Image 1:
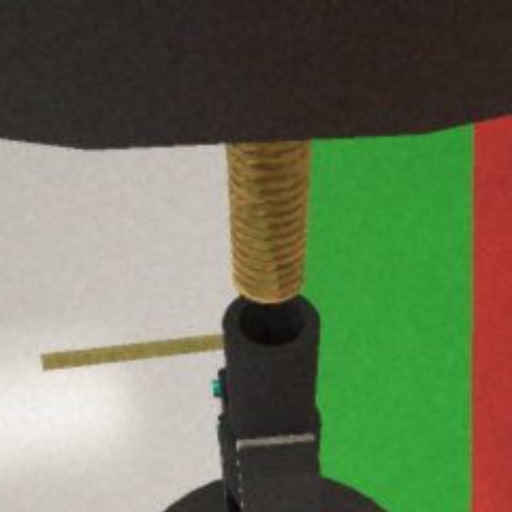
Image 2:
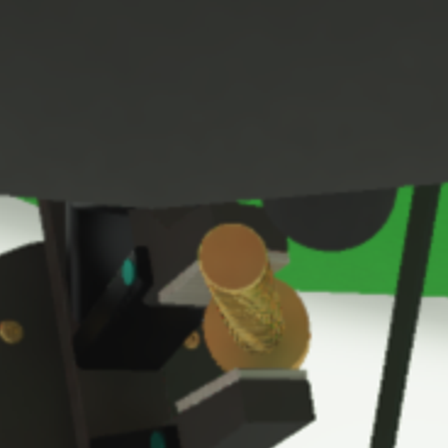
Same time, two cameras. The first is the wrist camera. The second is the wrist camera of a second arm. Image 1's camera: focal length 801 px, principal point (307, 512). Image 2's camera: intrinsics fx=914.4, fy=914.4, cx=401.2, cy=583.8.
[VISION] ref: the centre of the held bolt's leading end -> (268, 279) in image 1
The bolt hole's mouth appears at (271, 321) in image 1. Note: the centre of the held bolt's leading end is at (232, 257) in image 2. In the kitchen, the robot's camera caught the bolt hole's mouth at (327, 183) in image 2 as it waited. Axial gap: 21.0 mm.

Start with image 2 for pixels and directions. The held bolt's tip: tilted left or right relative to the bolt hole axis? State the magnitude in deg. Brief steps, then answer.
Tip at (232, 257)
30 mm back along its center line: (253, 316)
If it were straight, that would be at (245, 319)
The difference has a component of 8.0 px right
At about 5.87 px/mm, that's 8.0 / 5.87 = 1.4 mm
Its rear end leans asin(1.4 / 30) = 3° that way, so its tip points left
Answer: Left, 3°
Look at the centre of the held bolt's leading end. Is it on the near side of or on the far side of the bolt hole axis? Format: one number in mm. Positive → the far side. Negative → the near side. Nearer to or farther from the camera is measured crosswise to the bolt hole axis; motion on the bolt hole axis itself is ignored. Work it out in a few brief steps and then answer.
Image 2: tip at (232, 257), bolt hole at (327, 183)
Image 1: tip at (268, 279), bolt hole at (271, 321)
Let g be the gap along the axis, d the offset away from image 2's camera, and s the offset to the right in image 2
s ≈ -12.7 mm
In image 2 it looks 10.8 mm out along the axis: 0.4 g - 0.91 d - 0.12 s = 10.8
In image 1 it looks 5.4 mm out along the axis: 0.7 g + 0.03 d + 0.72 s = 5.4
Solving: g = 20.8 mm, d = -1.0 mm
Answer: -1.0
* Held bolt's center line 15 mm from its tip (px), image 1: (268, 181)
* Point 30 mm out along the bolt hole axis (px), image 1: (270, 161)
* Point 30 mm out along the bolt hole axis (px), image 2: (322, 270)
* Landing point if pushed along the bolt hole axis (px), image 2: (219, 193)
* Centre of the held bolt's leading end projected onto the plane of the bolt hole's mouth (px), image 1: (269, 380)
